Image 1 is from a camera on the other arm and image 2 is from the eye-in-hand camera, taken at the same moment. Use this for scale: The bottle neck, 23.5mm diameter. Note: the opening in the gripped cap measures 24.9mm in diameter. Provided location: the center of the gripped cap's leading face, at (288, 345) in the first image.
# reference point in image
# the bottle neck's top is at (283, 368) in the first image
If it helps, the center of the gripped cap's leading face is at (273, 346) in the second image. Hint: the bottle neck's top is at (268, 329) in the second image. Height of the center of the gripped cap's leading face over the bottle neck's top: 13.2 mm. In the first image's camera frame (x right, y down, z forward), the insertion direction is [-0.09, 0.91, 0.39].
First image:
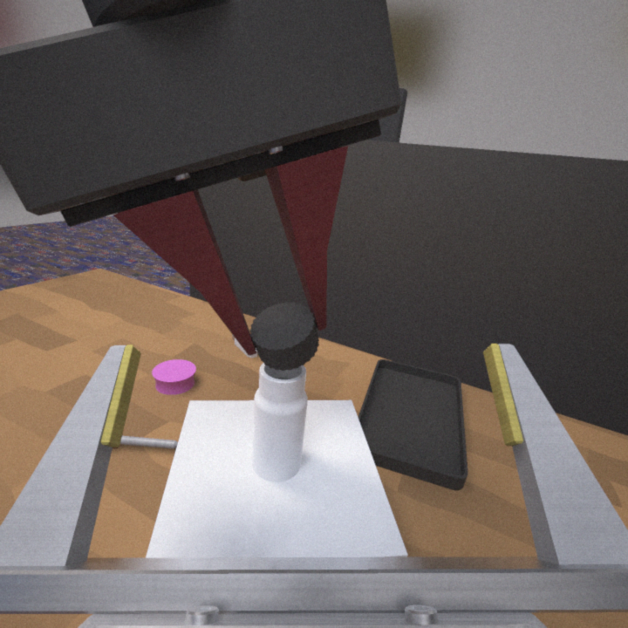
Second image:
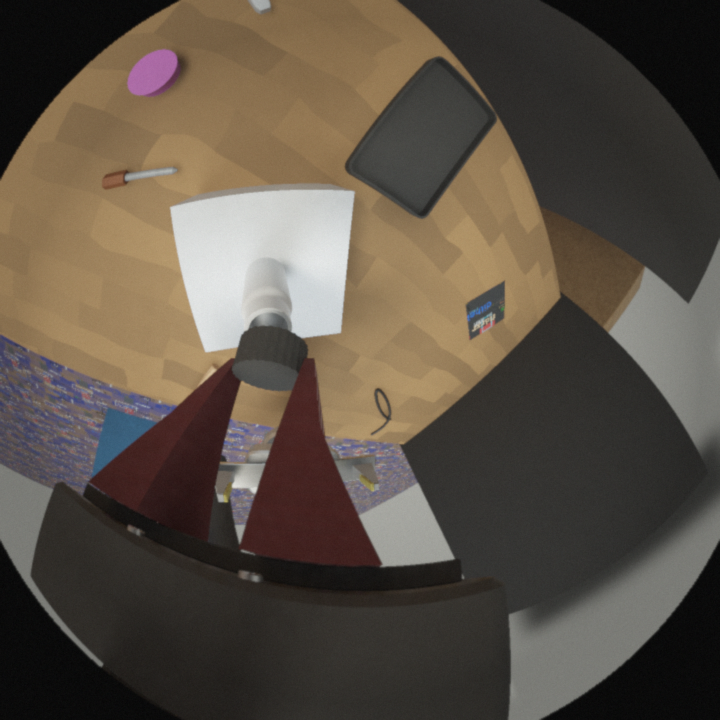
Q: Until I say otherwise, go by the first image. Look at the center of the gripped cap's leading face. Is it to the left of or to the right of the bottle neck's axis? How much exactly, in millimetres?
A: right, 2 mm

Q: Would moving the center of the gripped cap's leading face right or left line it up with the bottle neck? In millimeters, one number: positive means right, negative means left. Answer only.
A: -2

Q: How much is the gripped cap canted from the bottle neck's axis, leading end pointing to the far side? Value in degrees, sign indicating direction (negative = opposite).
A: 20.8

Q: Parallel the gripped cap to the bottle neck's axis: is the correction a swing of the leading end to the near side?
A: yes

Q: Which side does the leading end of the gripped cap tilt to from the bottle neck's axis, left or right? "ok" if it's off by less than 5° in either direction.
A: right

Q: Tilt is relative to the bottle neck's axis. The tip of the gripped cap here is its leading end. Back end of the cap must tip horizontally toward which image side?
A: Right
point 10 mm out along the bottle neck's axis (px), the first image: (284, 351)
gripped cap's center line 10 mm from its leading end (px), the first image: (284, 331)
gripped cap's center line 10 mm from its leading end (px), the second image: (269, 366)
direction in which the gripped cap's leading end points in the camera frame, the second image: [0.01, -0.88, 0.47]
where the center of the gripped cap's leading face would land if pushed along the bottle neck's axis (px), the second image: (272, 328)
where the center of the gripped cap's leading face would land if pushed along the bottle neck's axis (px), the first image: (286, 368)

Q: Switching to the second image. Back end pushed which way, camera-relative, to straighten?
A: Toward the camera.

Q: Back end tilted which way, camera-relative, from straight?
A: Away from the camera.
